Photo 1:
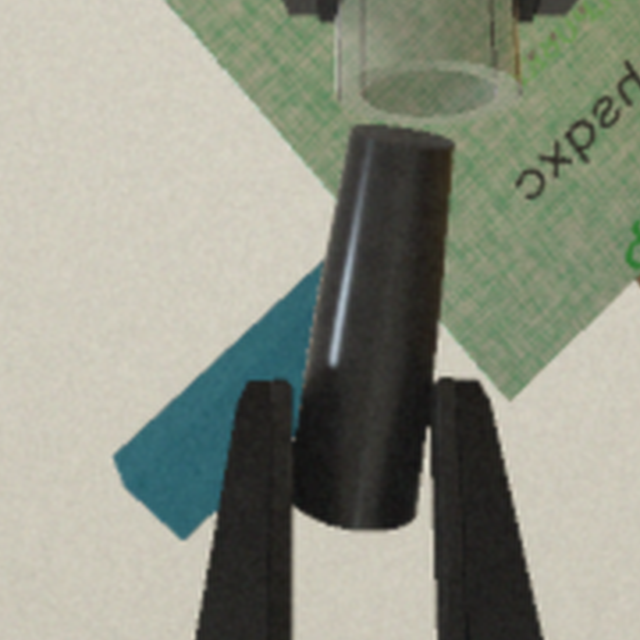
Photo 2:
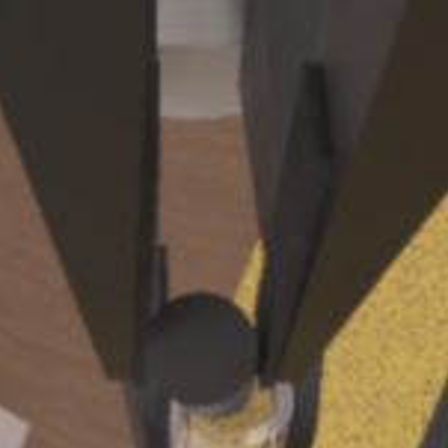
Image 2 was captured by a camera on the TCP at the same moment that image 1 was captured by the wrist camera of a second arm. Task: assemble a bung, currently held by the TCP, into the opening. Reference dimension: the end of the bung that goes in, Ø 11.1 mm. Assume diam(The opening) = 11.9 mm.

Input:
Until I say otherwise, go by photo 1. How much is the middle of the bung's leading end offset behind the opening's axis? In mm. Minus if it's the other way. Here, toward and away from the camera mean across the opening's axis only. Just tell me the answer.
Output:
+0.6

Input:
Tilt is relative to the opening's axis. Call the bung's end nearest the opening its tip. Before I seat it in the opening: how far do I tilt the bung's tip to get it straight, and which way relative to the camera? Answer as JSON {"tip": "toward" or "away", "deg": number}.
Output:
{"tip": "away", "deg": 28}

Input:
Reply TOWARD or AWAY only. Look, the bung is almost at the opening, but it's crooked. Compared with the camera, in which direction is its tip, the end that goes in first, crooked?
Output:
TOWARD

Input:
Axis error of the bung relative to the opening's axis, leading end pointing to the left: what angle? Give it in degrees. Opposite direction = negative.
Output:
-9

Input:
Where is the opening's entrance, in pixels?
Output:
(429, 94)

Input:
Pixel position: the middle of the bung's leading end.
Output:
(402, 135)

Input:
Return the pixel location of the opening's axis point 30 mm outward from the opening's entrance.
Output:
(441, 455)

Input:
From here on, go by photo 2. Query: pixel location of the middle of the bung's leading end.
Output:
(217, 383)

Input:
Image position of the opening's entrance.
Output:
(233, 394)

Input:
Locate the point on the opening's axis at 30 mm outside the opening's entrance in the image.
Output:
(255, 243)

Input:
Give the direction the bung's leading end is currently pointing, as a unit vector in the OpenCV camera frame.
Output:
[0.14, 0.13, 0.98]

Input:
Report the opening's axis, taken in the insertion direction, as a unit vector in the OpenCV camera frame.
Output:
[0.00, 0.59, 0.81]

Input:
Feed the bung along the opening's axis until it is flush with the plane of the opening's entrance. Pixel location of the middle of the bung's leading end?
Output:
(215, 399)

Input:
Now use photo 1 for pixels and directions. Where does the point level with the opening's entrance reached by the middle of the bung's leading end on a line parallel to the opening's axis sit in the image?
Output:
(401, 97)

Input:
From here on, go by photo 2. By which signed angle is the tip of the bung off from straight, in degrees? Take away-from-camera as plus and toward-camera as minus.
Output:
+29°

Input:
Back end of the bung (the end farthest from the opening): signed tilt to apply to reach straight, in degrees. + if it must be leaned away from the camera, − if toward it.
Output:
29°

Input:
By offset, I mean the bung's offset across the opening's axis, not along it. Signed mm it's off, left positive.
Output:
2.3 mm
